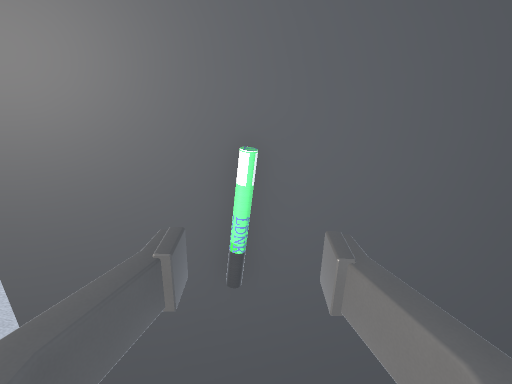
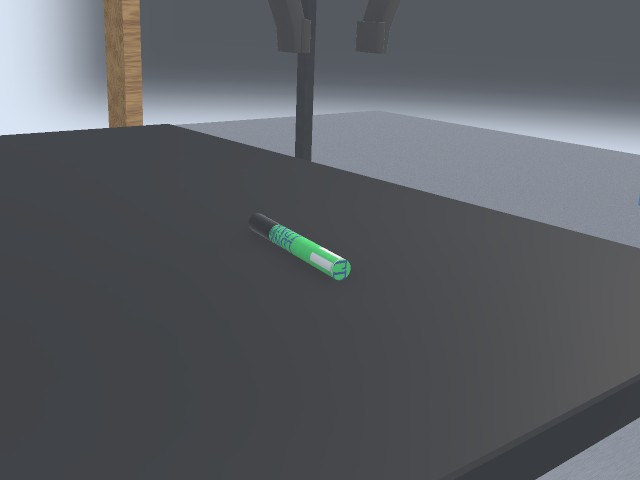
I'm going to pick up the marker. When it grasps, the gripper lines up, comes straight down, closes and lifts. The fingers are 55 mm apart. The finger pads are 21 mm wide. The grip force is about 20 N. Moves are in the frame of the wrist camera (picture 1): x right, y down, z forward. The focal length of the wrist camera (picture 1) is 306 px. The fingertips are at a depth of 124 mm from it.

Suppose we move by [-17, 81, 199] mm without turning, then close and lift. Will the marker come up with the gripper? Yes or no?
No

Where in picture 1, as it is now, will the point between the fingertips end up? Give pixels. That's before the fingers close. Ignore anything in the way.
[239, 292]

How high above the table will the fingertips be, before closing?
2 mm

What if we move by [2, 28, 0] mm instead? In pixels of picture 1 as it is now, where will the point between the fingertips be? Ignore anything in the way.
[260, 322]

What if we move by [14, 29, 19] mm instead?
[285, 309]

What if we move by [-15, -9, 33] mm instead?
[225, 224]

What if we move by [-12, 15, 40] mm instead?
[232, 268]
